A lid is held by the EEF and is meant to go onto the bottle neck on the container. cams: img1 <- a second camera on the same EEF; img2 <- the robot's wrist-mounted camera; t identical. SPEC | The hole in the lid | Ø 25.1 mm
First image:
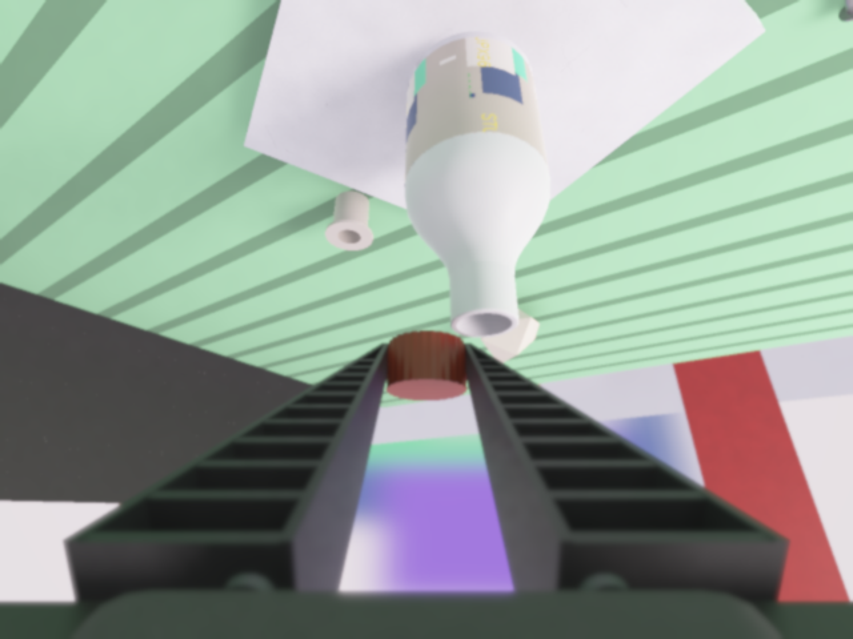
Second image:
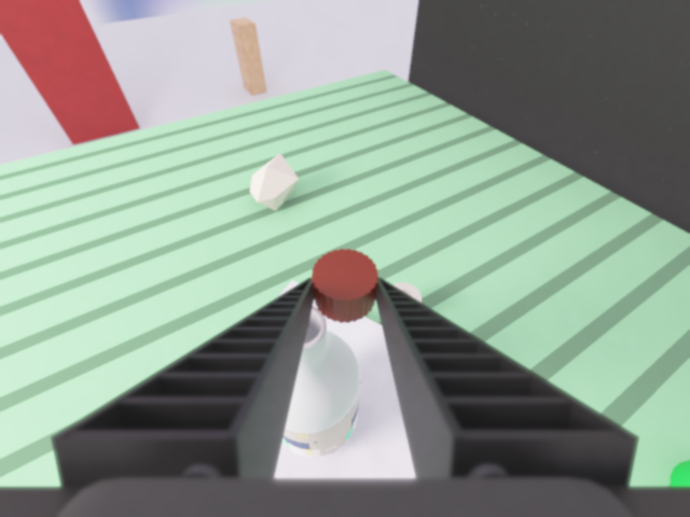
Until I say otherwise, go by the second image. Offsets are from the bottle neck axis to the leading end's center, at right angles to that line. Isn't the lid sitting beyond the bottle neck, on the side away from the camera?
Yes

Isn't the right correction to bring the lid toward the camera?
Yes
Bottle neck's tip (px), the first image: (484, 325)
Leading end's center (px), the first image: (426, 345)
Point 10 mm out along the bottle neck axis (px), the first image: (486, 352)
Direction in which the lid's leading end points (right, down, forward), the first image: [0.00, -0.91, 0.42]
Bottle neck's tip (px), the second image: (299, 325)
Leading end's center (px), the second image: (344, 296)
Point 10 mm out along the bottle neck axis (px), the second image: (297, 312)
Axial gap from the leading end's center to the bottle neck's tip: 0.19 cm
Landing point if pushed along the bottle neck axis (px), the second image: (344, 298)
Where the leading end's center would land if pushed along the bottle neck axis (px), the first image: (426, 340)

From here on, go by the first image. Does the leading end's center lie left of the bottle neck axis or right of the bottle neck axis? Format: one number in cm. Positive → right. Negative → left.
-2.09

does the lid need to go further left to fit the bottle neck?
no

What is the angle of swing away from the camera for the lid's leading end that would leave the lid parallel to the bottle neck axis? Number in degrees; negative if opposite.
0.0

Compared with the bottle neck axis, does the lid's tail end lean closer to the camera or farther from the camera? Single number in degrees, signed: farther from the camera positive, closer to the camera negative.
0.0
